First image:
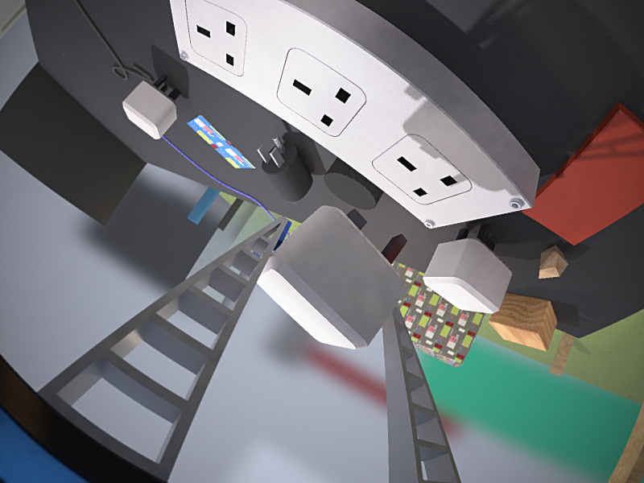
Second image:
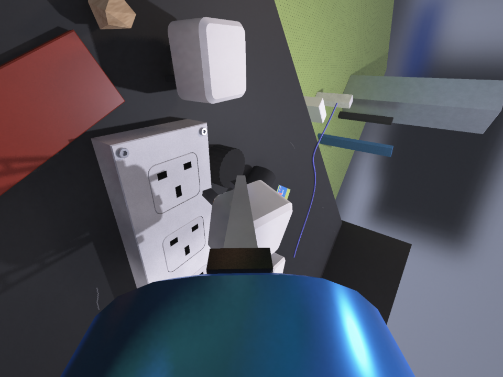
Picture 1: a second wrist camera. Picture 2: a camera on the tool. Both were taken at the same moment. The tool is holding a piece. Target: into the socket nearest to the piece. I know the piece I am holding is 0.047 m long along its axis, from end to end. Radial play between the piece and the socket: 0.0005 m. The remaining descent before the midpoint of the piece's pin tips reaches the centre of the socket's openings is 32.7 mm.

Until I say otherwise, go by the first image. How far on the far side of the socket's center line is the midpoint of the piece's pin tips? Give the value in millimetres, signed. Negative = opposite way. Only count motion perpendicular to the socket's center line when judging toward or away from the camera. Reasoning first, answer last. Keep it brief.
The first image: leading end at [370, 228], socket at [418, 174]
The second image: leading end at [218, 197], socket at [177, 182]
Let g be the gap along the axis, d the offset away from the first image's camera, and s the offset to the right in the first image
s ≈ -7.5 mm
In the first image it looks 30.2 mm out along the axis: 0.83 g + 0.56 d + 0.02 s = 30.2
In the second image it looks -1.2 mm across the axis (down is positive): -0.86 d - 0.51 s = -1.2
Solving: g = 32.6 mm, d = 5.8 mm
Final answer: 5.8

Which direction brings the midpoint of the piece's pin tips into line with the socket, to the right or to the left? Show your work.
Leading end at [370, 228], socket at [418, 174]
Gap along the axis ≈ 32.7 mm
Pushed straight in, it lands at [401, 172]
Its miss has a component of 16.0 px to the left
Scale that way ≈ 2.14 px/mm
Offset = 16.0 / 2.14 = 7.5 mm
Final answer: Right

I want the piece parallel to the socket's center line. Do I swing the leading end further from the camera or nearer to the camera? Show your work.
If it were straight, the piece would be seen about 70° from end-on
It's seen about 55° from end-on
Its back end leans 70 - 55 = 15° nearer to the camera, so its leading end points further from the camera
Final answer: Nearer

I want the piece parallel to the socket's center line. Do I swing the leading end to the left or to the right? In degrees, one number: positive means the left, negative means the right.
8
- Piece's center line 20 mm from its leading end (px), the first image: [344, 260]
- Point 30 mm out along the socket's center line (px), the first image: [391, 227]
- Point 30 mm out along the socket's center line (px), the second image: [207, 194]
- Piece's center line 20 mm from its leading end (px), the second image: [236, 214]
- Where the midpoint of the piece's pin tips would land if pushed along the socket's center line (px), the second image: [186, 184]
